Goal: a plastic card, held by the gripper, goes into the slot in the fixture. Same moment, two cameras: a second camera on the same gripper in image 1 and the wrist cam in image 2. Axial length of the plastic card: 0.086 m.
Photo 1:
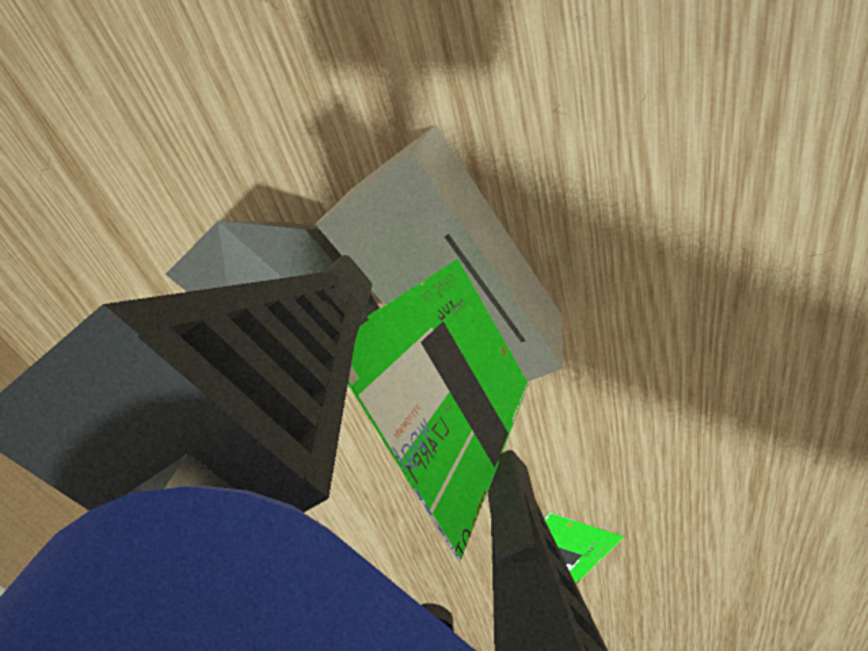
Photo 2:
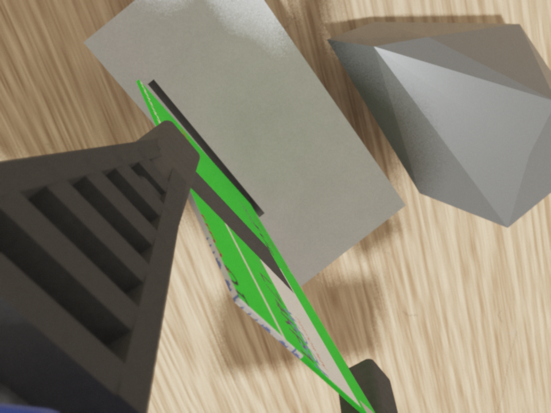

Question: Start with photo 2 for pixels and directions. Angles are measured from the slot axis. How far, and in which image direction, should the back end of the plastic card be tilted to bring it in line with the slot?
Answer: 9.5° to the left
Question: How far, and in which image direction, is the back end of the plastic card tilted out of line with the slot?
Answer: 9.5° to the right
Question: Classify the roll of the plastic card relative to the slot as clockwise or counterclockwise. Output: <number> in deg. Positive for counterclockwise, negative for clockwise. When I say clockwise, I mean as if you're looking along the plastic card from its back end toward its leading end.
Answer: 0.0
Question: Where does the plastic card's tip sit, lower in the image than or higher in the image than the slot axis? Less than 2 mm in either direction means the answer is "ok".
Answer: higher
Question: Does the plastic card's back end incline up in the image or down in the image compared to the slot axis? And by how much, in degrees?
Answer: down, 14.6°
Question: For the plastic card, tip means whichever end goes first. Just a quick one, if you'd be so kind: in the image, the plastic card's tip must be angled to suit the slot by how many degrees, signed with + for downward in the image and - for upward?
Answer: +14.6°
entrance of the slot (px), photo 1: [487, 291]
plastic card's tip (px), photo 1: [493, 322]
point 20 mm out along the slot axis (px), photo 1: [481, 320]
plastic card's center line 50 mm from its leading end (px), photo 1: [450, 381]
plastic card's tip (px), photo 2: [199, 148]
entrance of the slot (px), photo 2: [209, 152]
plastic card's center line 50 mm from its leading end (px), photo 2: [255, 252]
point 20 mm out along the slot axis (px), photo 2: [215, 168]
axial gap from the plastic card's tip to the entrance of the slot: 14.1 mm
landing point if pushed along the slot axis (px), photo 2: [195, 138]
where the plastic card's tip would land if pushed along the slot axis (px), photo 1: [496, 302]
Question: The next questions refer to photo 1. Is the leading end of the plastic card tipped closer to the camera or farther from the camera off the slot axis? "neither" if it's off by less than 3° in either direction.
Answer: farther
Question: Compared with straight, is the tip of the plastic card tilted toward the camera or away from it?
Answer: The tip is tilted 13.9° away from the camera.
